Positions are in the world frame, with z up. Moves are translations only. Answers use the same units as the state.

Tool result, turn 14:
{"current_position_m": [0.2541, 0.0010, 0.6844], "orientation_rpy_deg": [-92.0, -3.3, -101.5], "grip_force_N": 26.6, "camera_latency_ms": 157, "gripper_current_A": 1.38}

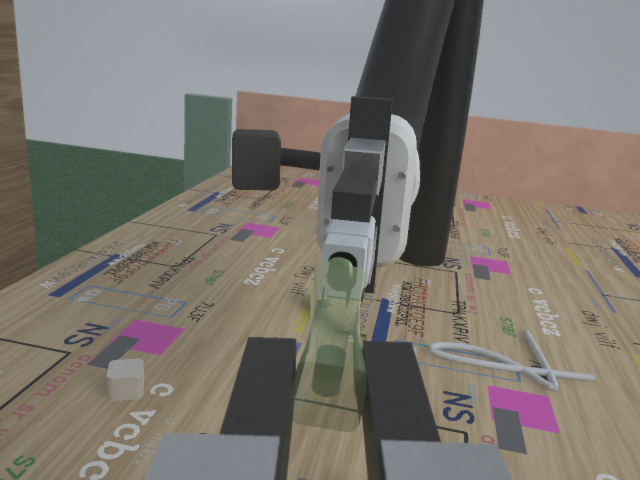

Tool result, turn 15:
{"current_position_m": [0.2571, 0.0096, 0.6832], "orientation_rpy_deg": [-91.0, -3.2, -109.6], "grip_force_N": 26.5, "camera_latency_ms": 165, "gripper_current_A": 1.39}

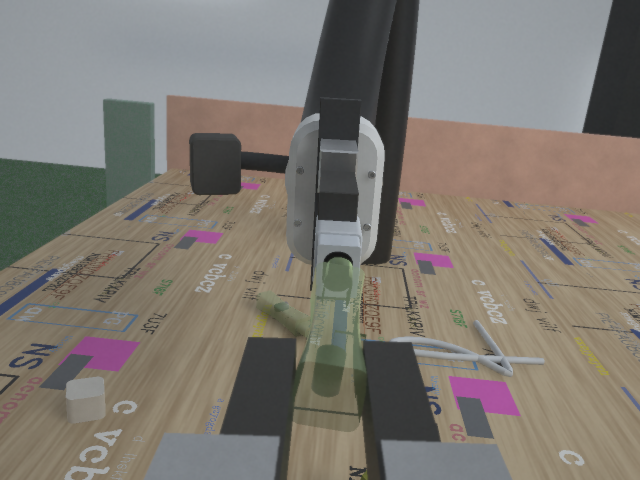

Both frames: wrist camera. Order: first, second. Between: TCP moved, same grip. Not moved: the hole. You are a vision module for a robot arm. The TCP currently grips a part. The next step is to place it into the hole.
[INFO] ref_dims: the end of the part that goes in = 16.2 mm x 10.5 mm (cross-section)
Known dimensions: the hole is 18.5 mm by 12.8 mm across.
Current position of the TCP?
[0.2571, 0.0096, 0.6832]
